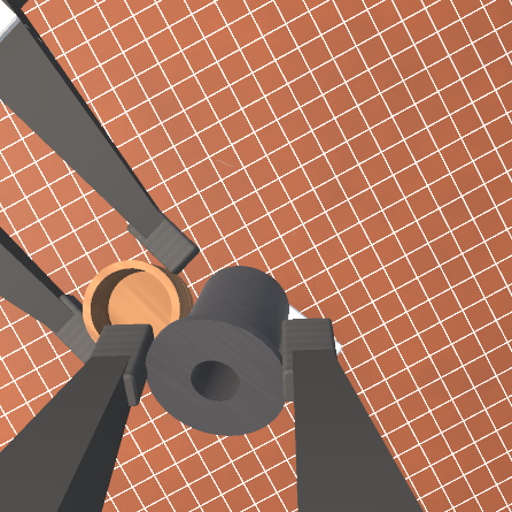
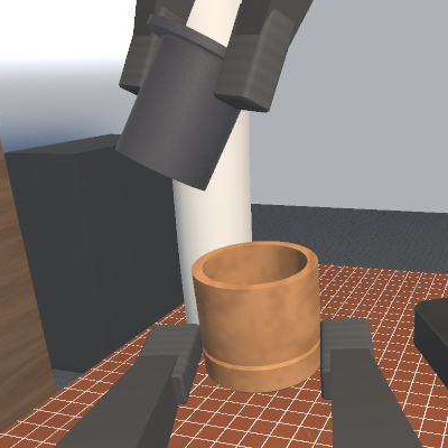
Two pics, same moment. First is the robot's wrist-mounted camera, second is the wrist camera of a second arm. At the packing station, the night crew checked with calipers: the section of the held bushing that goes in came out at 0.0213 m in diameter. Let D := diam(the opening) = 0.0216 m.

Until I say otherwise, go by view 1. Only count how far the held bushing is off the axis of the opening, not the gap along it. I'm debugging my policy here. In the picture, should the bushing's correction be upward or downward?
Downward

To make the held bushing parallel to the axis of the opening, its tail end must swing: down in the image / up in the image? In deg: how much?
31° up

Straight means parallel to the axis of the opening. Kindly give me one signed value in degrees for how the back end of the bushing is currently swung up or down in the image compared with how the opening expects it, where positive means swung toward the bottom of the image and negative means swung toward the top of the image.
+31°

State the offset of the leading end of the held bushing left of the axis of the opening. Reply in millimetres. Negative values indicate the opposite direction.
-31.0

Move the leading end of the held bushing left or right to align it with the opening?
Left
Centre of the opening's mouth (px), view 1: x=130, y=309
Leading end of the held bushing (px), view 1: x=244, y=306
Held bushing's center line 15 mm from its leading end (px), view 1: x=230, y=342
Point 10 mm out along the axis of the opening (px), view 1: x=120, y=309
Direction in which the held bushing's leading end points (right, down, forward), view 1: [0.17, -0.53, 0.83]
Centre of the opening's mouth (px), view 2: x=255, y=263
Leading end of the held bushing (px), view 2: x=161, y=170
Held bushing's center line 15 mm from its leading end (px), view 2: x=188, y=108
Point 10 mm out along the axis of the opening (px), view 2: x=250, y=216
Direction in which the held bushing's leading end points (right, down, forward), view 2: [-0.44, 0.89, 0.15]
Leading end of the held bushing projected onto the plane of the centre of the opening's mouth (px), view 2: x=171, y=231
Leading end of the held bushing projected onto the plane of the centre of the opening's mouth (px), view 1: x=249, y=305
